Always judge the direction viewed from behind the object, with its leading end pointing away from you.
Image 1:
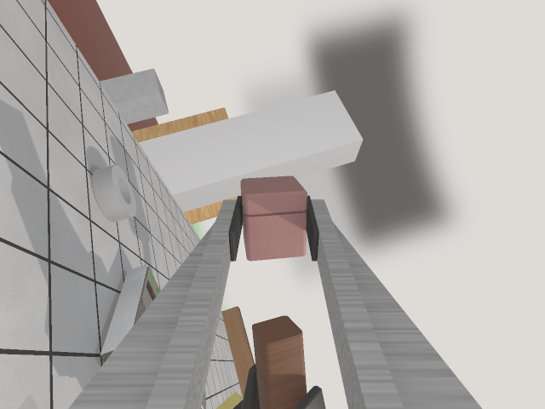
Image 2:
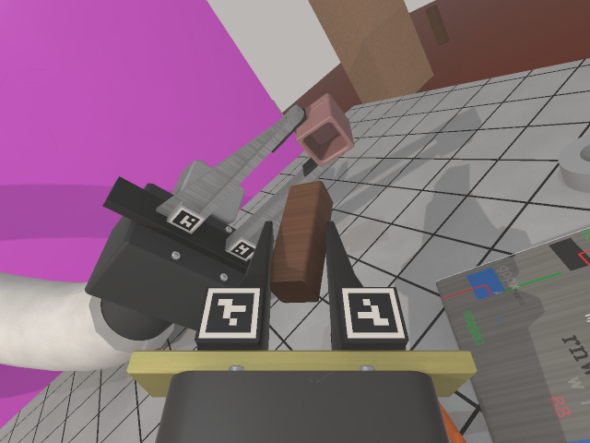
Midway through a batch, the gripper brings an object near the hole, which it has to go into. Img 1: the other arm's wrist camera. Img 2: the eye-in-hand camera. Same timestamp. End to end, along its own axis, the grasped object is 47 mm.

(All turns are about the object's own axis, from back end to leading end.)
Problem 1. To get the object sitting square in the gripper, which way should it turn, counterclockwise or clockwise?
Clockwise
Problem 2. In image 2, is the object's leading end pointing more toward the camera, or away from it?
Away
